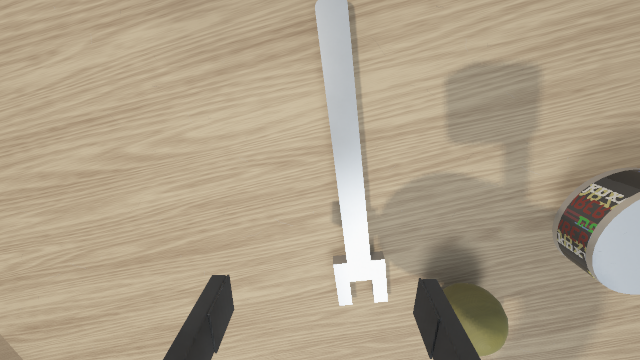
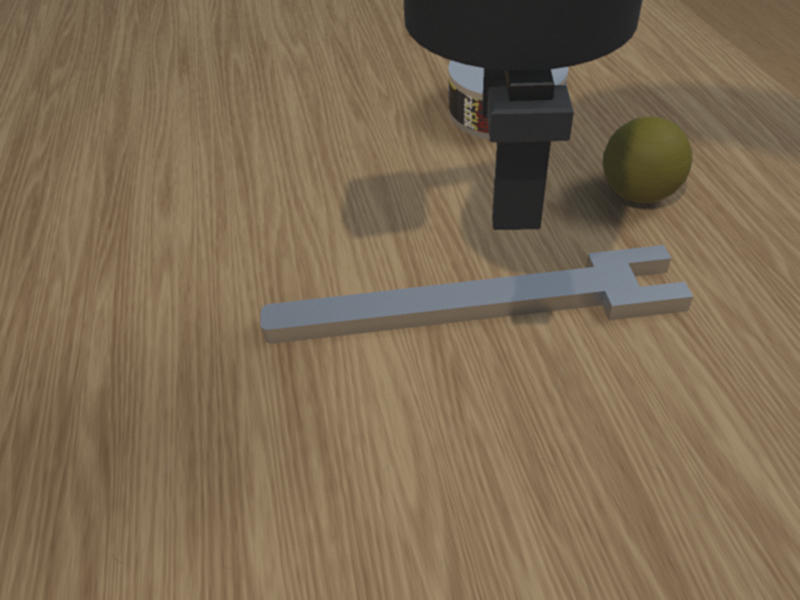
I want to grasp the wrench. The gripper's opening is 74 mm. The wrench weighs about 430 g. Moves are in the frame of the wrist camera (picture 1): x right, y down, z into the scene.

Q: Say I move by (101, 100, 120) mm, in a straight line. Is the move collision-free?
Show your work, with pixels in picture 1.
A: Path of the gripper's tip: (323, 294) to (440, 351)
Height above the table: 107 mm to 28 mm
After 130 mm, a finger hits the ball at (481, 347).
Answer: No

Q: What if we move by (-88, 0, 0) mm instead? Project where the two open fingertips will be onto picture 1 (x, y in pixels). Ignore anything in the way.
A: (15, 292) and (196, 295)

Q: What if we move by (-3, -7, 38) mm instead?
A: (249, 250) and (385, 253)

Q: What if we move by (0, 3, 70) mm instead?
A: (266, 252) and (377, 254)

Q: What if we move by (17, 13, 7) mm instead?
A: (276, 315) and (448, 318)
